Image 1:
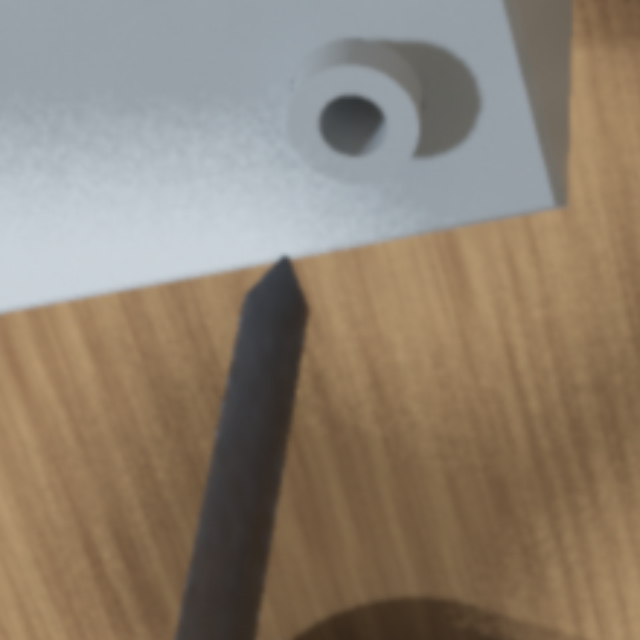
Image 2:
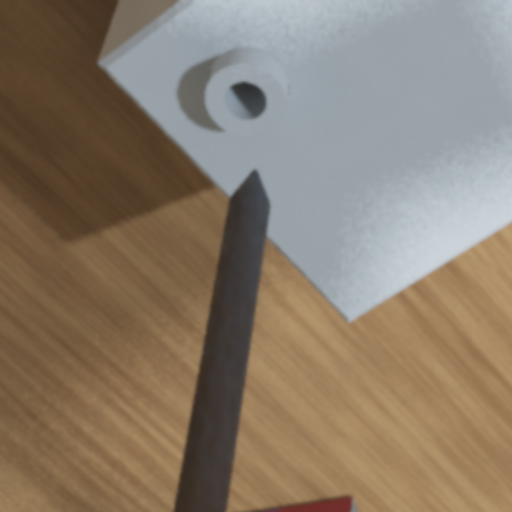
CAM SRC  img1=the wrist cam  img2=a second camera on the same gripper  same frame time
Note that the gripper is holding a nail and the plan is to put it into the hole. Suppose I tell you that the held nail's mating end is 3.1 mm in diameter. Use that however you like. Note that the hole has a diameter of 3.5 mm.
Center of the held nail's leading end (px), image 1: (285, 258)
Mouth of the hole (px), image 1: (353, 125)
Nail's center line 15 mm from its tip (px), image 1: (252, 435)
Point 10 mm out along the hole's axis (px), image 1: (337, 226)
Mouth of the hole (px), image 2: (245, 101)
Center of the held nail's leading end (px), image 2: (255, 171)
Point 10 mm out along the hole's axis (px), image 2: (233, 163)
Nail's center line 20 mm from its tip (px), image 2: (229, 327)
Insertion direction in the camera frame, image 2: [0.00, -0.66, 0.75]
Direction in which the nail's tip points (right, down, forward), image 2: [-0.01, -0.67, 0.74]
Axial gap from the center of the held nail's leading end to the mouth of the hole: 12.9 mm
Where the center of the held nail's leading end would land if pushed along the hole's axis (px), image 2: (269, 90)
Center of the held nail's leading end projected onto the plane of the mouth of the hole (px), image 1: (308, 126)
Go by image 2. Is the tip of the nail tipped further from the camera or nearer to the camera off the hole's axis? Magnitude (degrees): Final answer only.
0.5° nearer
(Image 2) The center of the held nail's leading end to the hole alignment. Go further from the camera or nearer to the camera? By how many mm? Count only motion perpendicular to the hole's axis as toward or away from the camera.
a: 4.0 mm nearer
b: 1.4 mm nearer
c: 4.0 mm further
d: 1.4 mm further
d
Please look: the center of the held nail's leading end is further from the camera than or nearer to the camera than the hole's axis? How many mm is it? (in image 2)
1.4 mm nearer
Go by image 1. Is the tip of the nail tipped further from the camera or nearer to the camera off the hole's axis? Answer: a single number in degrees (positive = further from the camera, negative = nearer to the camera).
0.7
